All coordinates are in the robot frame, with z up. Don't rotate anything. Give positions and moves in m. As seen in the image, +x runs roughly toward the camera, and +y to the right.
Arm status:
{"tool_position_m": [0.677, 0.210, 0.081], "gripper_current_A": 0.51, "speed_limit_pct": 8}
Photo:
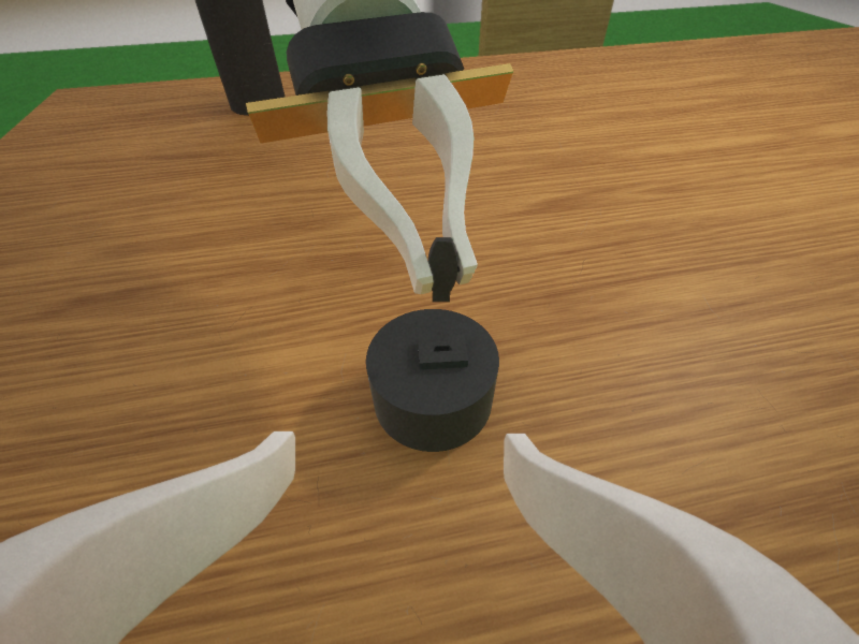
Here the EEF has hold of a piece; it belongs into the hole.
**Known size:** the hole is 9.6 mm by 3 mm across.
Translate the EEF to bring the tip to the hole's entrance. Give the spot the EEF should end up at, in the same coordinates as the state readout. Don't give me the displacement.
[0.686, 0.210, 0.057]
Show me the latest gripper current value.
0.51 A
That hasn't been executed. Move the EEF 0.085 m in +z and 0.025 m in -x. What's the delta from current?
[-0.025, 0.000, 0.085]
